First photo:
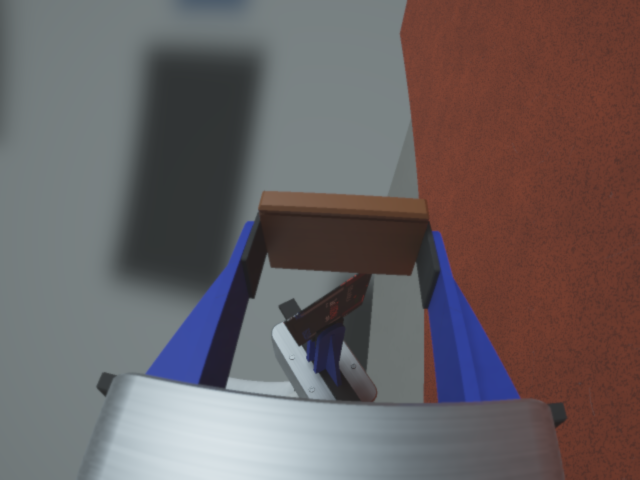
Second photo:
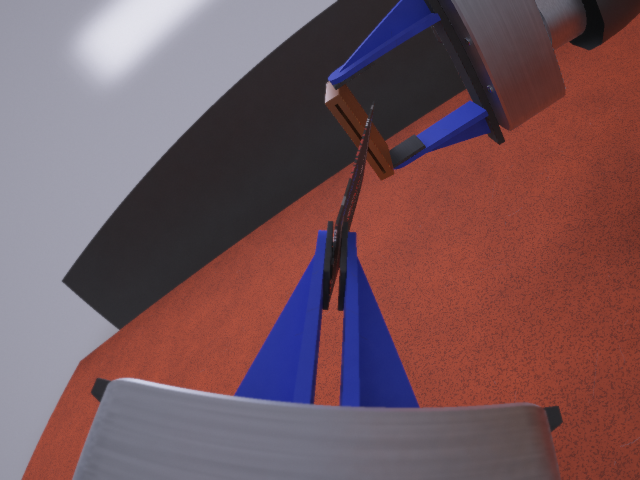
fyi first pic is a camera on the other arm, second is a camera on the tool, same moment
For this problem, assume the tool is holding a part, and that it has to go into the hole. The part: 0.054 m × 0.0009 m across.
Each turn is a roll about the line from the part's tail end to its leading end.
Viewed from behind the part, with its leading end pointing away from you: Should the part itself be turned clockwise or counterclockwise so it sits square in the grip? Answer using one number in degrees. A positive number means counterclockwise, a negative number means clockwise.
2
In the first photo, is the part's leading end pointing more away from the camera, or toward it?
Toward
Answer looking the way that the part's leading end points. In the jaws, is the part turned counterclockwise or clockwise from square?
Clockwise
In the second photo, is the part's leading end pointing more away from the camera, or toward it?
Away
